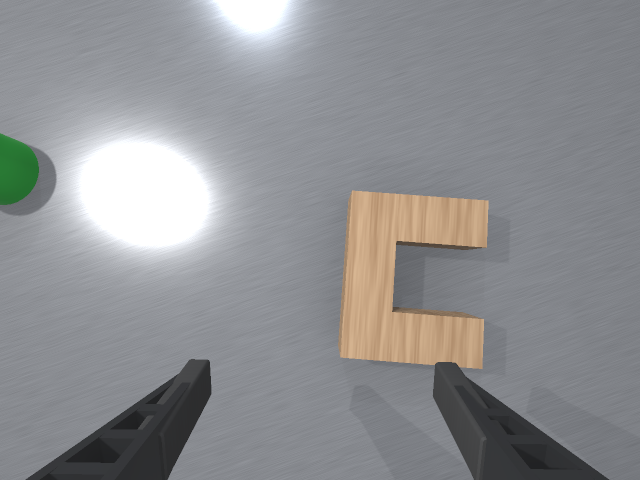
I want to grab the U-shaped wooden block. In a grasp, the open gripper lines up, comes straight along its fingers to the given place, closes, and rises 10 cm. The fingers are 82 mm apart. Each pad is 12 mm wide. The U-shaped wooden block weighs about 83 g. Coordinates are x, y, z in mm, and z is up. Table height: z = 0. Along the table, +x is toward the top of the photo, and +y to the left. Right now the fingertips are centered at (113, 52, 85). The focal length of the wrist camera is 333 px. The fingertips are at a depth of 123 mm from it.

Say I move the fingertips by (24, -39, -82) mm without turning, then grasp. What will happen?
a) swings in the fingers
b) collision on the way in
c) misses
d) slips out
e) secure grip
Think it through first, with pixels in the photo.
Open fingertips: (319, 294) and (451, 295)
Their height above the table: 3 mm
Way in: a finger hits the U-shaped wooden block at (482, 324).
Answer: b

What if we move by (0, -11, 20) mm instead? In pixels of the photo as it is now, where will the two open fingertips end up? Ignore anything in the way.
(224, 399) and (491, 402)

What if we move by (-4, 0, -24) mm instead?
(229, 368) and (415, 370)
